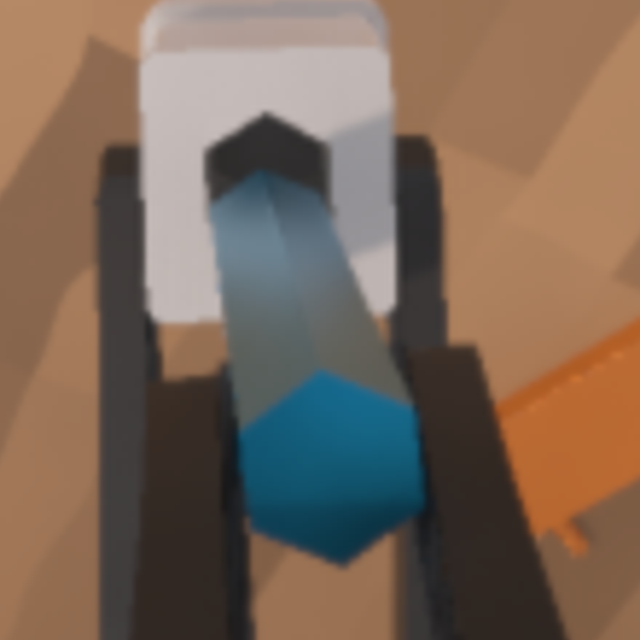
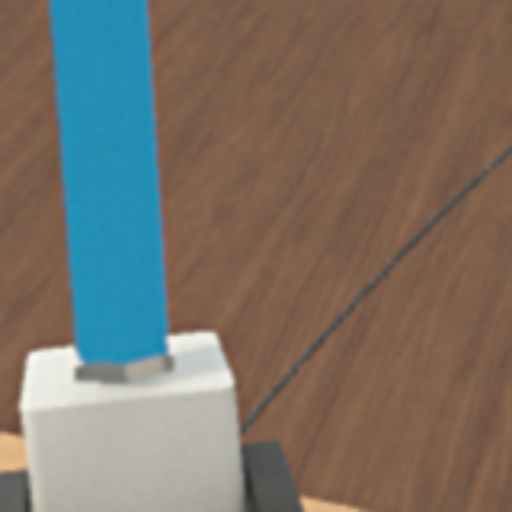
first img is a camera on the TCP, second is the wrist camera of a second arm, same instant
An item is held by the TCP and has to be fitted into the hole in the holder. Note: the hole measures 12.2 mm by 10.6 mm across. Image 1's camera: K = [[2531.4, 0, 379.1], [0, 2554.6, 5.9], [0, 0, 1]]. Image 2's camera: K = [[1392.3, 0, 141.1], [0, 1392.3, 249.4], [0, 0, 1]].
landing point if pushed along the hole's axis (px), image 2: (123, 377)
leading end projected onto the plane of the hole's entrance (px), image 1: (268, 226)
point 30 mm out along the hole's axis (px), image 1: (270, 243)
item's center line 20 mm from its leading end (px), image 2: (107, 154)
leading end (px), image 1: (268, 232)
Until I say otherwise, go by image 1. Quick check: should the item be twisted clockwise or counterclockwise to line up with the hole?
clockwise
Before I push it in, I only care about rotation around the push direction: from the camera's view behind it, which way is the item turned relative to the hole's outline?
Counterclockwise
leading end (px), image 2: (121, 351)
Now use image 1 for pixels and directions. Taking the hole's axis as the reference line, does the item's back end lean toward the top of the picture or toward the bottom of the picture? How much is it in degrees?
0°
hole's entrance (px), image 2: (124, 368)
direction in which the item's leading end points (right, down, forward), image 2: [0.06, 0.98, 0.18]
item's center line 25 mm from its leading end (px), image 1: (283, 287)
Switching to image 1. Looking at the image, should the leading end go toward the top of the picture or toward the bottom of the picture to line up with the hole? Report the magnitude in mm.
3.5 mm up
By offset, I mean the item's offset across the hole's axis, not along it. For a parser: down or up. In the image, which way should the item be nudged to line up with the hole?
up
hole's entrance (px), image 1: (268, 184)
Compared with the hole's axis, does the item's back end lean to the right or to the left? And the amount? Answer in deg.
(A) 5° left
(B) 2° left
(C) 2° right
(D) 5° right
C
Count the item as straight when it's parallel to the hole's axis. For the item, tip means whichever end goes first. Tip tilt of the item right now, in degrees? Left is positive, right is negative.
+2°
